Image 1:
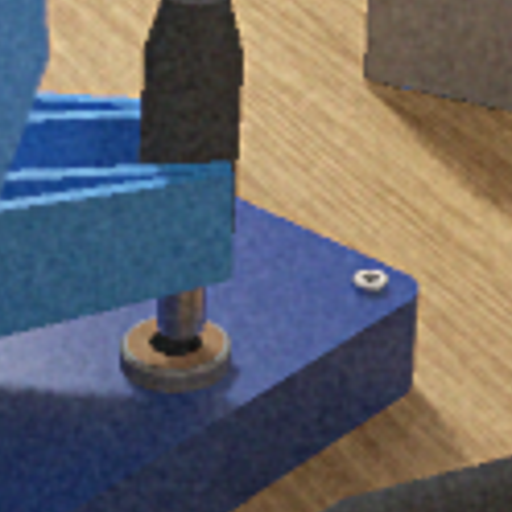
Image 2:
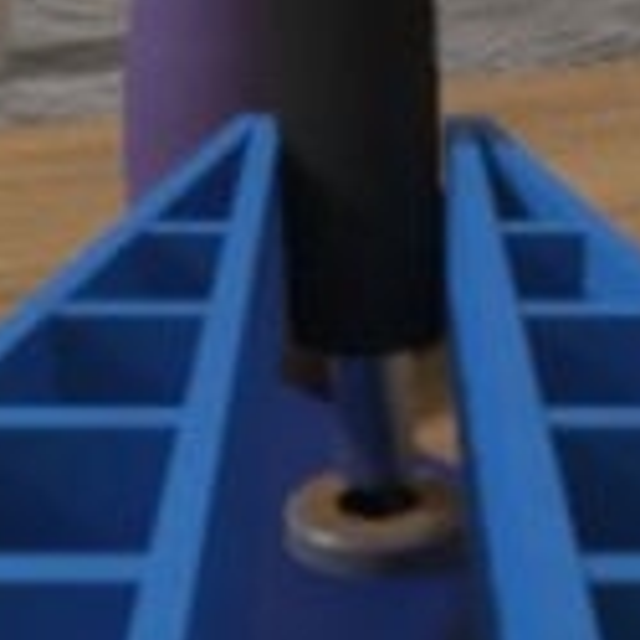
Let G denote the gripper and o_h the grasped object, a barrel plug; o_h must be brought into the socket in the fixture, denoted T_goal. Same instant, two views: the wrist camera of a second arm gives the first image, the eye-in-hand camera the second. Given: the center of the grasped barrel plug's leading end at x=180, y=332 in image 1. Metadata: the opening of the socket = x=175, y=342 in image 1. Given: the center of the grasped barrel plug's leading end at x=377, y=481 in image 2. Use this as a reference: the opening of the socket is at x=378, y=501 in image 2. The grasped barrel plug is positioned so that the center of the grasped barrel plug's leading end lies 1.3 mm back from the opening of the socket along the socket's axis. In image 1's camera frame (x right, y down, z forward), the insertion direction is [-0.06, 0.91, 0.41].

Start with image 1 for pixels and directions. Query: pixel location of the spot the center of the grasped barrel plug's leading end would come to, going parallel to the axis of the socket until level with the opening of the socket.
x=180, y=341
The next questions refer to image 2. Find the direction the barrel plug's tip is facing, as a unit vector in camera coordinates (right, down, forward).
[0.05, 0.96, 0.29]
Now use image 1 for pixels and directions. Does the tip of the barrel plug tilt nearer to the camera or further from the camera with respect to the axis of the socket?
nearer
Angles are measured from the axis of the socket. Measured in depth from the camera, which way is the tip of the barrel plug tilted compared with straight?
Toward the camera
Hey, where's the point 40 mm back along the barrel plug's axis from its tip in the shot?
x=195, y=10
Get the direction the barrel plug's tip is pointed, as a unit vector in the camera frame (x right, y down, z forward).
[-0.08, 0.92, 0.38]
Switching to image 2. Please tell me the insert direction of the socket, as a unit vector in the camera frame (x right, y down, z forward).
[0.03, 0.95, 0.32]
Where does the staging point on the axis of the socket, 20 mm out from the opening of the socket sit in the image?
x=370, y=223
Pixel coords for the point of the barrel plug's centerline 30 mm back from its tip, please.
x=353, y=49
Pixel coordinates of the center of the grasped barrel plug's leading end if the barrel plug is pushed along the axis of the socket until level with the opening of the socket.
x=378, y=498
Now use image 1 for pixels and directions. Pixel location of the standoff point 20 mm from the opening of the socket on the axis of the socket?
x=178, y=188
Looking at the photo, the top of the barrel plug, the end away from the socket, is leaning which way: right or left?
right
